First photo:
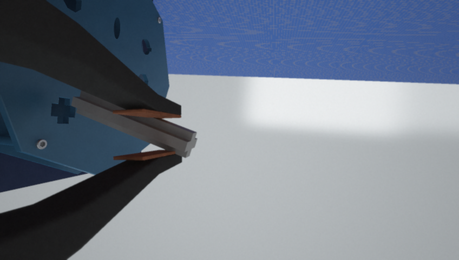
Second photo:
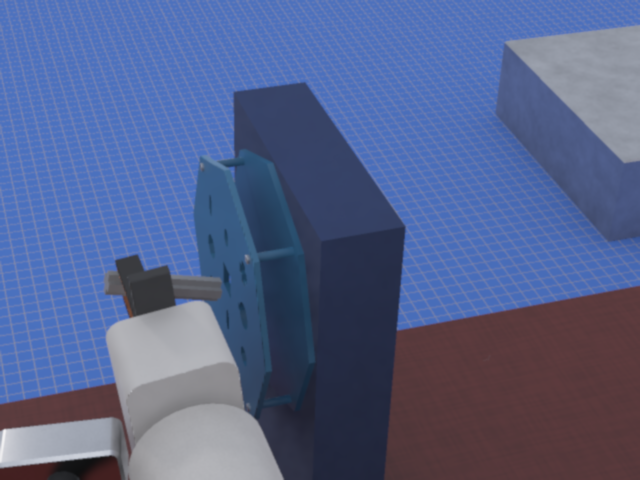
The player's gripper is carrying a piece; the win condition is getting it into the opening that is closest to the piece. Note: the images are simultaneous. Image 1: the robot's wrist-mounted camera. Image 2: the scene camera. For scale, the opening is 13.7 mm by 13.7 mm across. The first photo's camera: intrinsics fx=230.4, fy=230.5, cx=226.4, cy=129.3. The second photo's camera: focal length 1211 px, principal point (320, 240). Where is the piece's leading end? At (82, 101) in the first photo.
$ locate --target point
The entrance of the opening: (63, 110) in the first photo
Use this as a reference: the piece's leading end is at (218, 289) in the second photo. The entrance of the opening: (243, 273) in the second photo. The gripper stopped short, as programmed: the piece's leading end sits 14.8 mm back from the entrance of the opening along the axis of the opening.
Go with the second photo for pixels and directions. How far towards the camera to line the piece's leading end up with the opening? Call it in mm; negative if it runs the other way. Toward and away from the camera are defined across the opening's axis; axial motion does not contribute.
0.6

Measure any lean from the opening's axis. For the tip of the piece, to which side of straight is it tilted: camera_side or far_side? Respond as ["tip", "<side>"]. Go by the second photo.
["tip", "far_side"]

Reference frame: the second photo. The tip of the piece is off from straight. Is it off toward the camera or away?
away

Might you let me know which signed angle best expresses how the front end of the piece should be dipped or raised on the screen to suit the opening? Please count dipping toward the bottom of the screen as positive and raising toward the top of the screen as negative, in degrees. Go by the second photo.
-13.0°

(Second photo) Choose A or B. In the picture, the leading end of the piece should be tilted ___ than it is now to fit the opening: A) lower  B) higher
B

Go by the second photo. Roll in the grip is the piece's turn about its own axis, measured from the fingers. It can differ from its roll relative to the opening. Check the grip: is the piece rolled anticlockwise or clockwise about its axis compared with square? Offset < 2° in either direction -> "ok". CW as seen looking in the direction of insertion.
anticlockwise

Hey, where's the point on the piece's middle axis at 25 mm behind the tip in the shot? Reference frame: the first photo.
(124, 118)

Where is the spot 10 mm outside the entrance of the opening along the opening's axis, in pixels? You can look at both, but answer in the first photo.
(79, 111)

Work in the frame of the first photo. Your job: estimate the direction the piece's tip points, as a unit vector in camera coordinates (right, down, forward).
[-0.92, -0.34, 0.19]

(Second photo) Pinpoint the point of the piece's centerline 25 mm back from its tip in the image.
(174, 286)

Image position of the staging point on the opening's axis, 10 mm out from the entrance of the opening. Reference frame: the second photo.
(225, 276)

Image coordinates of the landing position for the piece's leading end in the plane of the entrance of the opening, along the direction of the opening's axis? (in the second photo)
(244, 284)

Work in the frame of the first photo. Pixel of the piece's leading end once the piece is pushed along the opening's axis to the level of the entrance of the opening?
(58, 99)

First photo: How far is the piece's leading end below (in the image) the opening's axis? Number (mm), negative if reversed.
-5.4

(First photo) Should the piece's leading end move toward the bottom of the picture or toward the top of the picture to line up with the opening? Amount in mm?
5.4 mm down

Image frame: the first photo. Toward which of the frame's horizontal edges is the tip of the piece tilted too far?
Toward the top edge

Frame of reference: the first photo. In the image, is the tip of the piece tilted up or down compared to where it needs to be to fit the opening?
up
